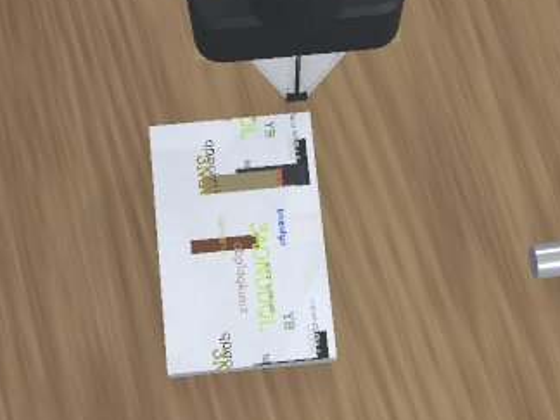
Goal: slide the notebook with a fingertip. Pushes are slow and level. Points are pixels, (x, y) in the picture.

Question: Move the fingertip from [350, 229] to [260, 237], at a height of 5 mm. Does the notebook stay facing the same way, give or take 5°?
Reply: Yes.
